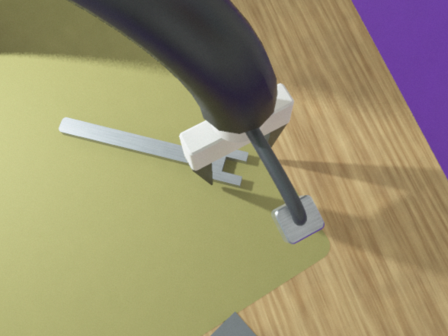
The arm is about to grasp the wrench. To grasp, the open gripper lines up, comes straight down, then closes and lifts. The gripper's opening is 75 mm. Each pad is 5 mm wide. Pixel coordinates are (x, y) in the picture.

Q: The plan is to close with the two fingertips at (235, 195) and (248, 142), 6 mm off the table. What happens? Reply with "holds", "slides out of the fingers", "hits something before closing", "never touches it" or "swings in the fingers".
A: swings in the fingers
